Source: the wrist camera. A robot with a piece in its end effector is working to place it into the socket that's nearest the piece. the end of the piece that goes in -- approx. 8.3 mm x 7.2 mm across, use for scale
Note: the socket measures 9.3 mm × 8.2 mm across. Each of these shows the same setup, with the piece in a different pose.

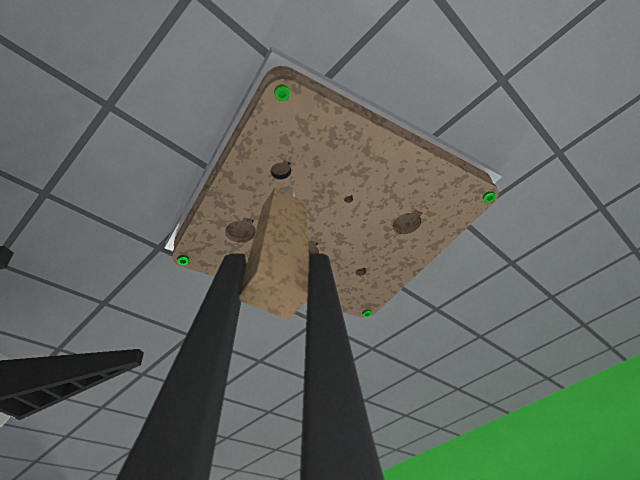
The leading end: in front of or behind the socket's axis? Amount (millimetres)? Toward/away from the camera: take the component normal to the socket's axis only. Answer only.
In front, 1.3 mm

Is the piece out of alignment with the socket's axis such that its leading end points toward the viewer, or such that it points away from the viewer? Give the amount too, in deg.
Away, 5 degrees

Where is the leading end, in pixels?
(285, 192)

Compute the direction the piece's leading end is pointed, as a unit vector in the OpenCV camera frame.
[0.01, -0.65, 0.76]

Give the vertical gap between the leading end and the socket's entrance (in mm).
15.3 mm

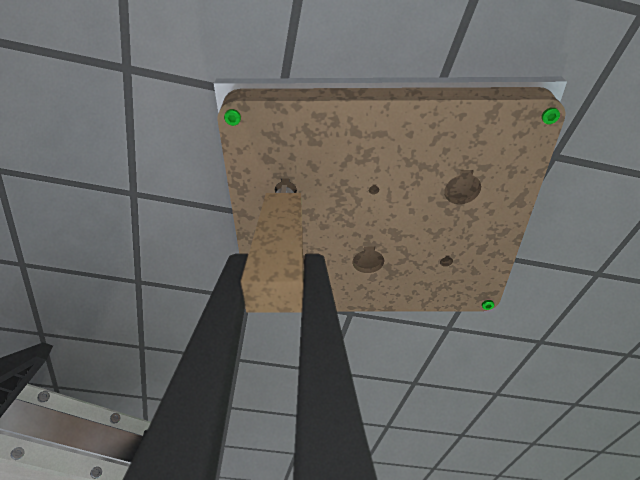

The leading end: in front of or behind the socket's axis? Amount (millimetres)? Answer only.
0.0 mm

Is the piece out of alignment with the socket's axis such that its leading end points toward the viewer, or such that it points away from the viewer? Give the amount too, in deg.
0 degrees

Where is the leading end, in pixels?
(285, 192)

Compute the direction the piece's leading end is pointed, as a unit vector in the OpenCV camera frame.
[0.01, -0.65, 0.76]

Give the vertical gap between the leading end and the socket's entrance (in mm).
1.5 mm

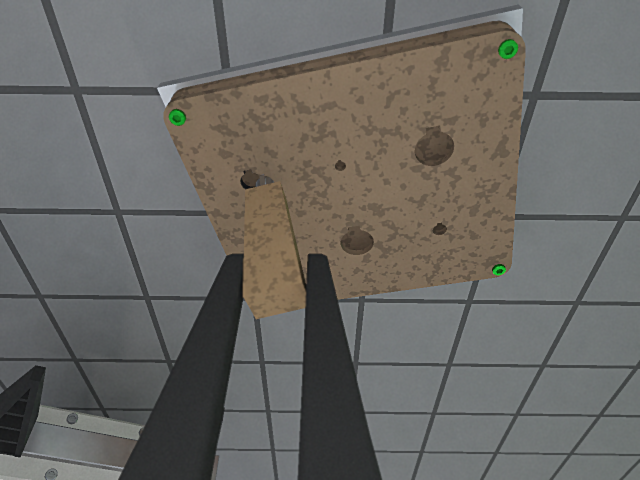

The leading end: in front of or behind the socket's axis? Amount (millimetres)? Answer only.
In front, 2.1 mm

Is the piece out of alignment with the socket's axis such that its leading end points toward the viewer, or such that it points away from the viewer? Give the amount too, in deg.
Toward, 6 degrees

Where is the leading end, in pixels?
(264, 181)

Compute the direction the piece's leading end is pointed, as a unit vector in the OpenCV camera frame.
[-0.15, -0.75, 0.65]

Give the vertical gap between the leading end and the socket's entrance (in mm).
0.7 mm

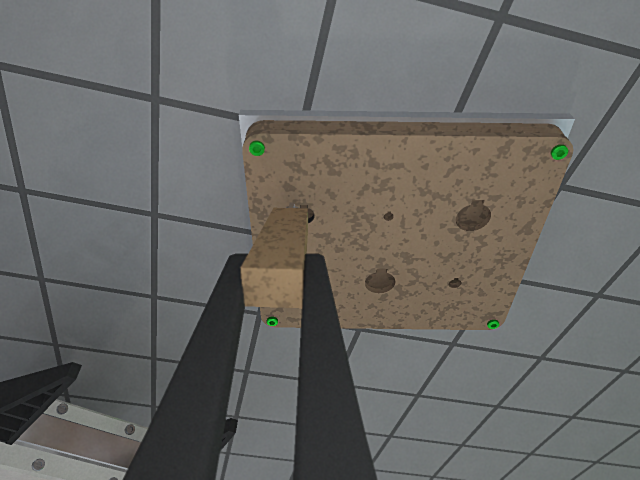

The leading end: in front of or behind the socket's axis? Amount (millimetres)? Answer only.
In front, 3.2 mm

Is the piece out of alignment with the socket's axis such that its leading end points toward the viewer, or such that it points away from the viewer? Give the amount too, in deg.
Away, 12 degrees

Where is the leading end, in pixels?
(293, 211)

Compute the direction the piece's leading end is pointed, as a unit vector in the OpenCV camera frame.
[0.06, -0.47, 0.88]

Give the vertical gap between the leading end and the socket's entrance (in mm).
2.2 mm
